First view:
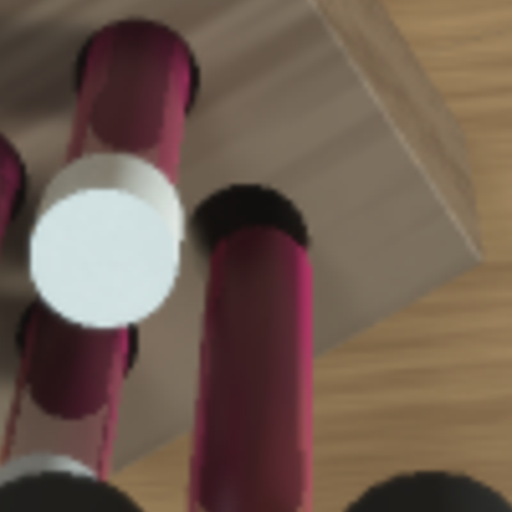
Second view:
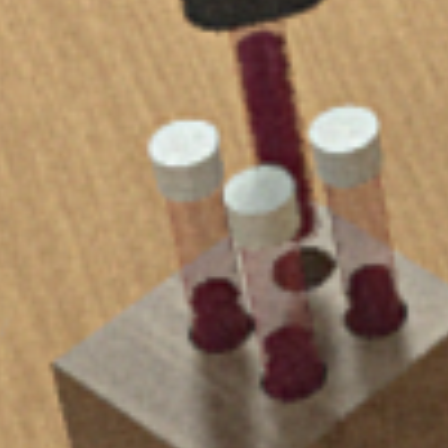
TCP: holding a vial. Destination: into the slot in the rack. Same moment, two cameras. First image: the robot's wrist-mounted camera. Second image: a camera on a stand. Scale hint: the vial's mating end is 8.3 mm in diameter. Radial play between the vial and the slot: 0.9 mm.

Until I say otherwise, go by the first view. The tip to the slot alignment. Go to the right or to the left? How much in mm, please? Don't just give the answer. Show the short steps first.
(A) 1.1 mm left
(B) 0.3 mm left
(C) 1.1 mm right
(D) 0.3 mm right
Tip at (259, 270), slot at (246, 241)
Gap along the axis ≈ 7.0 mm
Pushed straight in, it lands at (261, 238)
Its miss has a component of 14.0 px to the right
Scale that way ≈ 12.23 px/mm
Offset = 14.0 / 12.23 = 1.1 mm
Answer: A
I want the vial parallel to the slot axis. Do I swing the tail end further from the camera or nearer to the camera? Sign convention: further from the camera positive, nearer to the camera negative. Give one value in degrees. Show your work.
Tip at (259, 270)
30 mm back along its center line: (252, 434)
If it were straight, that would be at (252, 434)
The difference has a component of 0.0 px nearer to the camera
At about 13.18 px/mm, that's 0.0 / 13.18 = 0.0 mm
Its tail end leans asin(0.0 / 30) = 0° that way
Answer: 0
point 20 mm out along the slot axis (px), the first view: (241, 340)
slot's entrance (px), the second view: (303, 269)
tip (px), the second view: (294, 232)
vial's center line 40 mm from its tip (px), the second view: (258, 37)
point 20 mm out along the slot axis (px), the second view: (285, 174)
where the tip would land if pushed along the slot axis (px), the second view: (300, 264)
